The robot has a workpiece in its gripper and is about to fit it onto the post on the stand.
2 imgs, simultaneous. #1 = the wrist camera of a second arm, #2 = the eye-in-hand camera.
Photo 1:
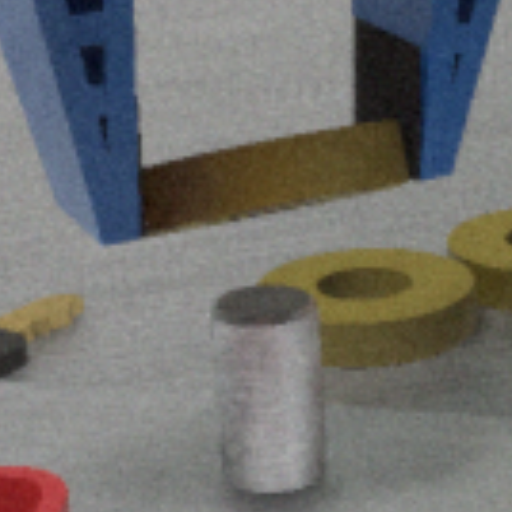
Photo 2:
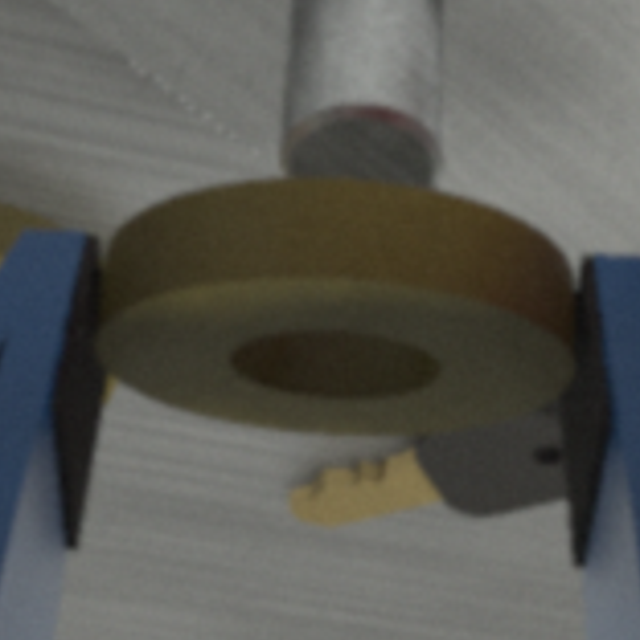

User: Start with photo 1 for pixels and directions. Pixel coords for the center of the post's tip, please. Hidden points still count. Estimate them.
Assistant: (262, 300)
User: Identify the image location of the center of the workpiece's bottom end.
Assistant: (266, 212)
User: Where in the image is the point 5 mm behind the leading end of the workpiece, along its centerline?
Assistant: (258, 171)
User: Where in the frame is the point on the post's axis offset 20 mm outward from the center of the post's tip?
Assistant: (251, 142)
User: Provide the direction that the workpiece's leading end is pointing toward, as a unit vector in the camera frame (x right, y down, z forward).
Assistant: [0.20, 0.98, 0.04]
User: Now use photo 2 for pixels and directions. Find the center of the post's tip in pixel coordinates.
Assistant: (361, 171)
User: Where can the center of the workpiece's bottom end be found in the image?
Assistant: (341, 272)
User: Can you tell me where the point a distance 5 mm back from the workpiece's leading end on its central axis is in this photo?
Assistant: (337, 335)
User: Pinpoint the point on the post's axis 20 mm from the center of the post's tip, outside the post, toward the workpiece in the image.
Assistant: (354, 366)
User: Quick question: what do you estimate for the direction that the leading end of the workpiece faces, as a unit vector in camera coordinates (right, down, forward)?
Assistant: [0.03, -0.89, 0.45]
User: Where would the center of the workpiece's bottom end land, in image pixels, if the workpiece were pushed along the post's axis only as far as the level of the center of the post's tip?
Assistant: (345, 170)
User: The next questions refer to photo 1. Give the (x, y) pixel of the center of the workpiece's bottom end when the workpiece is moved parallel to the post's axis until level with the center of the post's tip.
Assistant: (272, 298)
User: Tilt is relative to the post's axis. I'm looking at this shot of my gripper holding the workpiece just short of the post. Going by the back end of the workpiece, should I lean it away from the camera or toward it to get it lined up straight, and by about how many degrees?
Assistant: Toward the camera, 19°
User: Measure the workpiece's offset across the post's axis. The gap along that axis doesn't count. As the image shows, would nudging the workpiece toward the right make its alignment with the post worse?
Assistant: Yes
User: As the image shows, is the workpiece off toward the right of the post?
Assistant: Yes
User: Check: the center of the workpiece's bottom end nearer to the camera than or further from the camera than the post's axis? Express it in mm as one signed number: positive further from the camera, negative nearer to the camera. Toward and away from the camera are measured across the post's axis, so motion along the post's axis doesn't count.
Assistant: 0.5
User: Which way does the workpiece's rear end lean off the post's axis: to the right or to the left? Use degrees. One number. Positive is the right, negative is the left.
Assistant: -7
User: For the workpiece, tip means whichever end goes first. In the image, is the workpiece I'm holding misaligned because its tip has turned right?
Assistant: Yes
